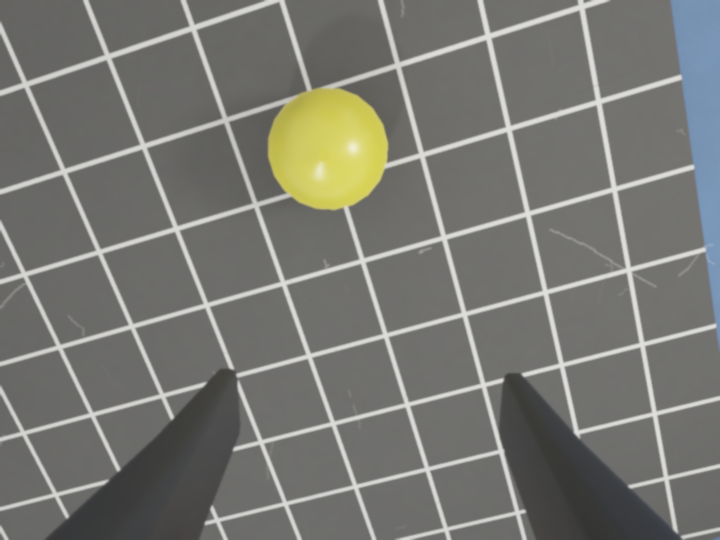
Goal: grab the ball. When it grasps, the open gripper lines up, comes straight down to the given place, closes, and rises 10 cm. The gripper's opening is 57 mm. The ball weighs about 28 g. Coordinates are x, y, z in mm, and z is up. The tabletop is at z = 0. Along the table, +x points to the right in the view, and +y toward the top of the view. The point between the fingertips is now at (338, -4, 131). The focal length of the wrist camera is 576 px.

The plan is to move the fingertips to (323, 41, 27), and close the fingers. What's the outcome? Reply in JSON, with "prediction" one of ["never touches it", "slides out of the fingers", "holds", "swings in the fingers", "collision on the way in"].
{"prediction": "holds"}

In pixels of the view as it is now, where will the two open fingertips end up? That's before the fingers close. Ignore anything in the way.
(252, 151) and (406, 152)

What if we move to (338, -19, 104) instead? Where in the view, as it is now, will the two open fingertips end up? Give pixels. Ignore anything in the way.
(264, 401) and (475, 405)

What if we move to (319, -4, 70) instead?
(220, 307) and (399, 309)

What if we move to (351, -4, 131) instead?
(295, 402) and (558, 406)

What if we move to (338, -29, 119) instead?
(255, 467) and (483, 471)

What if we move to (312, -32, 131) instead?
(133, 506) and (377, 511)

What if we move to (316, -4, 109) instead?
(168, 358) and (392, 362)

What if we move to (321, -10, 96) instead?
(205, 357) and (410, 360)
